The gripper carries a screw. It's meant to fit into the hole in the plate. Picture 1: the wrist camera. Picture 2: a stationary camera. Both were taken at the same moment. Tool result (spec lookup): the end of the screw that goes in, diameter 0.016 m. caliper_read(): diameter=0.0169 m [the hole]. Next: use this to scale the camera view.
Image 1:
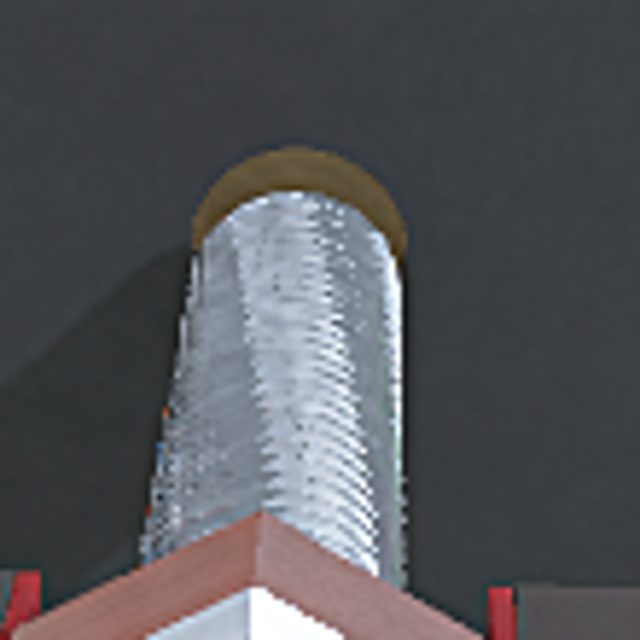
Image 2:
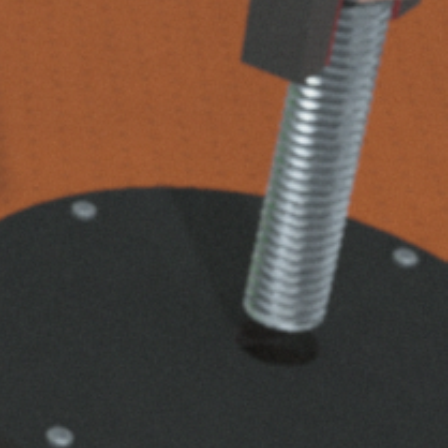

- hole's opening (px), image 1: (298, 254)
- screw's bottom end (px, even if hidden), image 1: (296, 287)
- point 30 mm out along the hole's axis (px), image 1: (286, 391)
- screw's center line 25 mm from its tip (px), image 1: (285, 406)
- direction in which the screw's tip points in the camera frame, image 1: [0.00, -0.34, 0.94]
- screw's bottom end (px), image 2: (283, 310)
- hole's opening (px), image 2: (277, 342)
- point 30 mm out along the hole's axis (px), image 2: (304, 215)
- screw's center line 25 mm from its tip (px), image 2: (305, 204)
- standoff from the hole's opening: 7 mm
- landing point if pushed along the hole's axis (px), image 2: (276, 341)
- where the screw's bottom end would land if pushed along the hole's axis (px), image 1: (298, 256)
